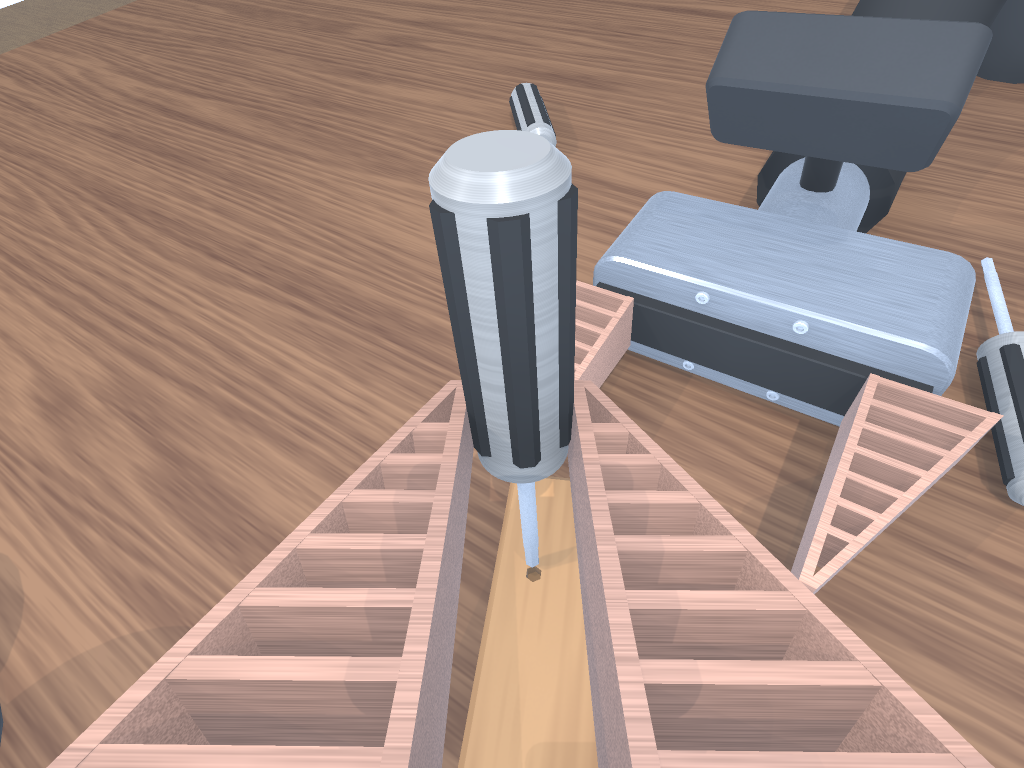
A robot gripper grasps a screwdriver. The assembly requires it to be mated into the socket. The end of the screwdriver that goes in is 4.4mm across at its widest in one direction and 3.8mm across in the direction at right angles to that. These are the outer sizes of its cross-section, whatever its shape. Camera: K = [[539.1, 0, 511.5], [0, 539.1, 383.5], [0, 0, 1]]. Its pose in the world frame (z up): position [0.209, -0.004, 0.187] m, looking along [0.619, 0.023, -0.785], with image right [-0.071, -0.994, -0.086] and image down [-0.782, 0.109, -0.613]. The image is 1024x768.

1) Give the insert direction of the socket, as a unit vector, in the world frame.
[0.00, 0.00, -1.00]
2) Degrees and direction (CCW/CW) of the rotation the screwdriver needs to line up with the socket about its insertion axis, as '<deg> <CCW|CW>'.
8.7 CW
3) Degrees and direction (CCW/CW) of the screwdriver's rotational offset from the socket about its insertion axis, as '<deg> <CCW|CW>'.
8.7 CCW
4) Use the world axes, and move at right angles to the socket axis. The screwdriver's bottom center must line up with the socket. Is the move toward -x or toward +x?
-x
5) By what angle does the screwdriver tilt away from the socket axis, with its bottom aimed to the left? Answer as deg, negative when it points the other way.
2.0
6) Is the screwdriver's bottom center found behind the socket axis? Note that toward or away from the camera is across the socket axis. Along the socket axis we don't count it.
Yes
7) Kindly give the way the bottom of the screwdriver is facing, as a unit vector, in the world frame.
[-0.12, 0.03, -0.99]
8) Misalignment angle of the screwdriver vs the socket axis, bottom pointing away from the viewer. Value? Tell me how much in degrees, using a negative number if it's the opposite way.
-7.0
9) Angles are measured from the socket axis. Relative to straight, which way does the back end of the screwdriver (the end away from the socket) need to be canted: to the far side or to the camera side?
Camera side
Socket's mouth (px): (533, 573)
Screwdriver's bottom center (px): (532, 561)
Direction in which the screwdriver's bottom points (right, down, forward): [0.07, 0.71, 0.70]
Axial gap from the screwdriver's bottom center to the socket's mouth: 3.1 mm
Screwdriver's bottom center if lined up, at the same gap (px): (533, 570)
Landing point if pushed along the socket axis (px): (533, 564)
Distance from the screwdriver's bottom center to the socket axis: 2.8 mm
